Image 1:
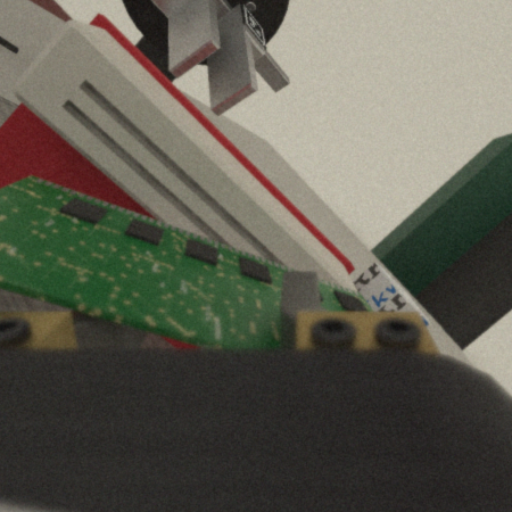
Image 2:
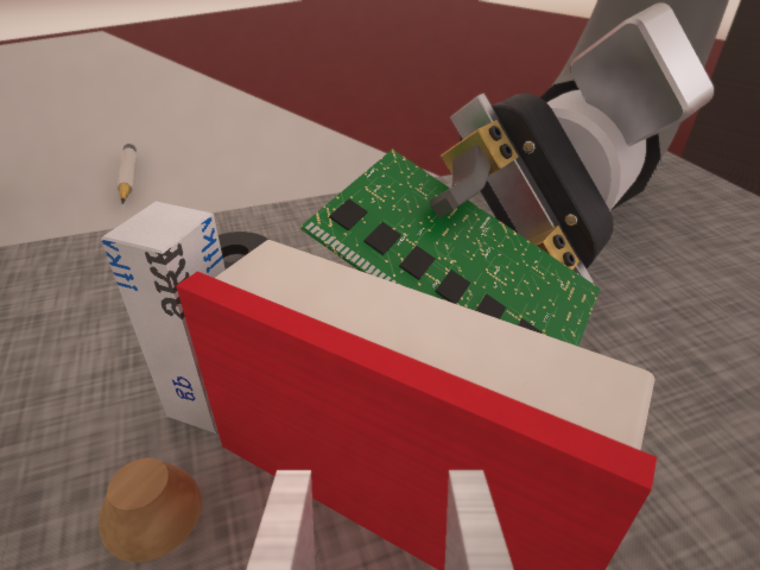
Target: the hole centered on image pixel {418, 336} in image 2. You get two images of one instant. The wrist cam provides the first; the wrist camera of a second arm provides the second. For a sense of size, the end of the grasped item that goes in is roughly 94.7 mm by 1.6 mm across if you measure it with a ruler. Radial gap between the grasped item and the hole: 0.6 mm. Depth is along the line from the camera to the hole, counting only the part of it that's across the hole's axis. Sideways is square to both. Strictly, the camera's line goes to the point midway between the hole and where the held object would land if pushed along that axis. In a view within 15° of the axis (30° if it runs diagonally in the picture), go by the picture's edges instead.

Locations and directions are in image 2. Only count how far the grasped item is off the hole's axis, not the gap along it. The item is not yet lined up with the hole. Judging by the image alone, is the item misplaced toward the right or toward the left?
Toward the left

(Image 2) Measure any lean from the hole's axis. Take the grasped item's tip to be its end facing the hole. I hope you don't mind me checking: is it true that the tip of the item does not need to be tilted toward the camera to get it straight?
No

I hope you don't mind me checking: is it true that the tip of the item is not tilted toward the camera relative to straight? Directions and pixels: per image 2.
Yes
